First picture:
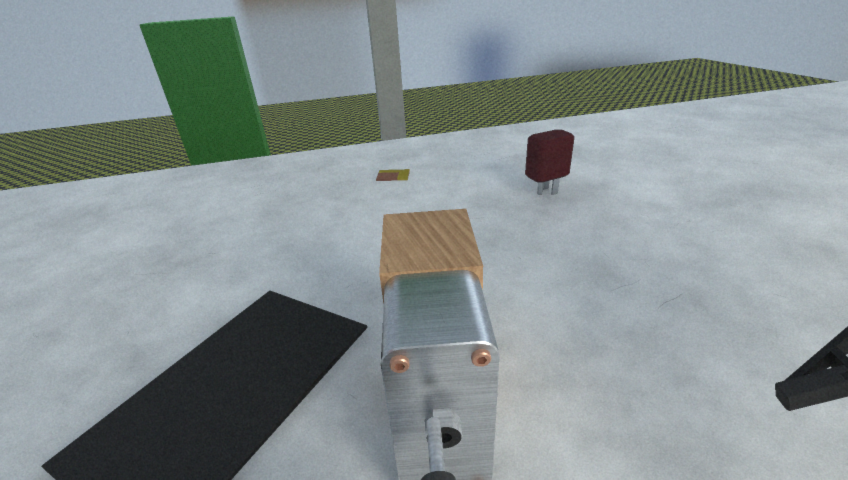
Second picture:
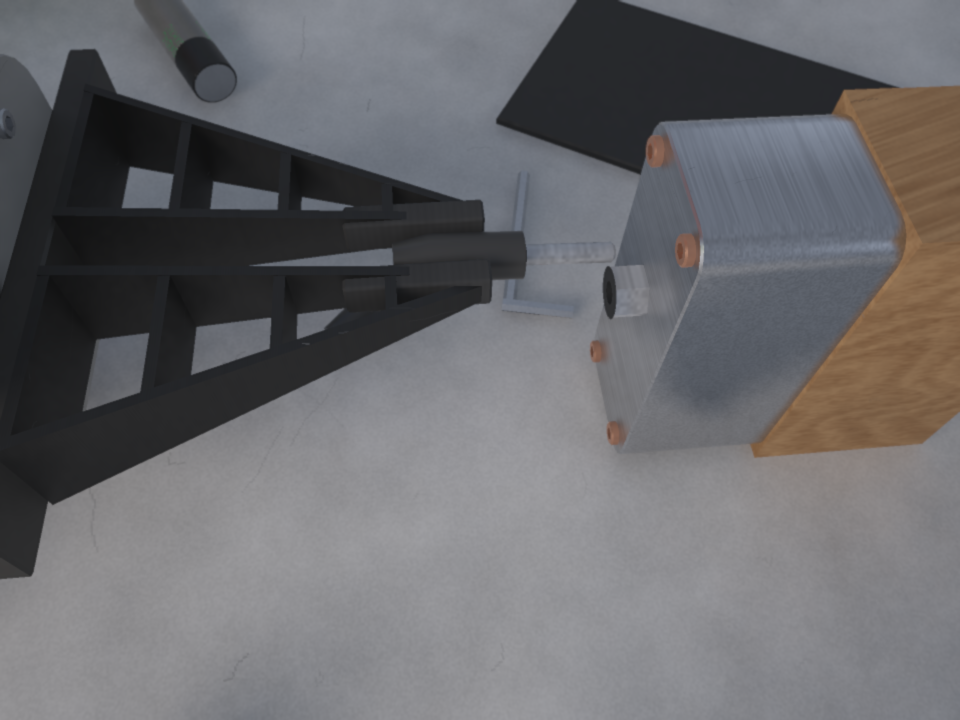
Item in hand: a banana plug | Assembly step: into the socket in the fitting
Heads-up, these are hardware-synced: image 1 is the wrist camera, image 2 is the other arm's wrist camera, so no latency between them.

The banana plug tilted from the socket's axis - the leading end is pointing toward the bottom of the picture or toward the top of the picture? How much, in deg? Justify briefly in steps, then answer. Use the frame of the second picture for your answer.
Leading end at (613, 252)
30 mm back along its center line: (459, 257)
If it were straight, that would be at (458, 261)
The difference has a component of 3.8 px toward the top of the picture
At about 5.33 px/mm, that's 3.8 / 5.33 = 0.7 mm
Its back end leans asin(0.7 / 30) = 1° that way, so its leading end points toward the bottom of the picture
Final answer: down, 1 degree

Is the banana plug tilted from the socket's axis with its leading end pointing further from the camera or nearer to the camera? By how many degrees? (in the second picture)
further, 2 degrees

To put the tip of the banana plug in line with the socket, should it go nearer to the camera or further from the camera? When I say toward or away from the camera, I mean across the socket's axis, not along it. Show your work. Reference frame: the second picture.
The second picture: leading end at (613, 252), socket at (609, 292)
The first picture: leading end at (433, 420), socket at (444, 437)
Let g be the gap along the axis, d the offset away from the second picture's camera, and s the offset downward in the second picture
s ≈ -7.9 mm
In the second picture it looks -1.2 mm out along the axis: 0.97 g + 0.25 d + 0.01 s = -1.2
In the first picture it looks -2.7 mm across the axis (right is positive): -0.63 d + 0.78 s = -2.7
Solving: g = 0.3 mm, d = -5.5 mm
Final answer: further
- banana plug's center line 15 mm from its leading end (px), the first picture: (437, 470)
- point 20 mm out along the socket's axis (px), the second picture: (510, 298)
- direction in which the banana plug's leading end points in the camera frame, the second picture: [0.99, -0.05, 0.13]
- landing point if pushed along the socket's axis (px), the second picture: (614, 252)
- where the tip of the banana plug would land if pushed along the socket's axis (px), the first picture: (433, 419)
